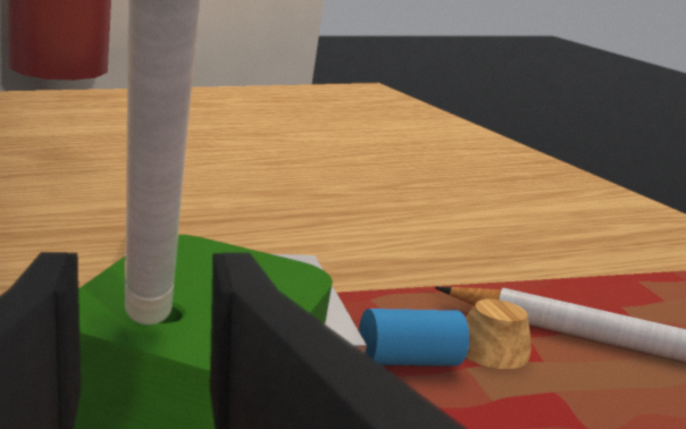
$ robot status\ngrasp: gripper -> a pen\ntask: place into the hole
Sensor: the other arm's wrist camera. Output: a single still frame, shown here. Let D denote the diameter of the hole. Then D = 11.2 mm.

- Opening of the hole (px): [159, 311]
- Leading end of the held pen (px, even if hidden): [148, 306]
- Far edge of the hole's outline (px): [160, 300]
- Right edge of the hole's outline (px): [182, 312]
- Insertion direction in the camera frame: [-0.07, 0.89, 0.45]
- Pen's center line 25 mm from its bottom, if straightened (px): [156, 203]
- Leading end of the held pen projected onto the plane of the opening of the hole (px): [146, 326]
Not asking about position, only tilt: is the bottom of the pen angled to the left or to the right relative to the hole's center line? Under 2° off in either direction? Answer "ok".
ok
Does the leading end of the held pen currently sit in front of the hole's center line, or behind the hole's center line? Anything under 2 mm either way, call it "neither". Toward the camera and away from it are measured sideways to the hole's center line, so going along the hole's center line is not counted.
In front
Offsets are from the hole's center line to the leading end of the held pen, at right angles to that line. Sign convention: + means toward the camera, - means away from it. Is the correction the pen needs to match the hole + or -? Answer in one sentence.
The correction is -.
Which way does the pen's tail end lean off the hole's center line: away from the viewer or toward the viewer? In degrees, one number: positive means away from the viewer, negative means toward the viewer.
-32
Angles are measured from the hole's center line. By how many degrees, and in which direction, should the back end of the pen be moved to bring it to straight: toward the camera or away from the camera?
32°, away from the camera
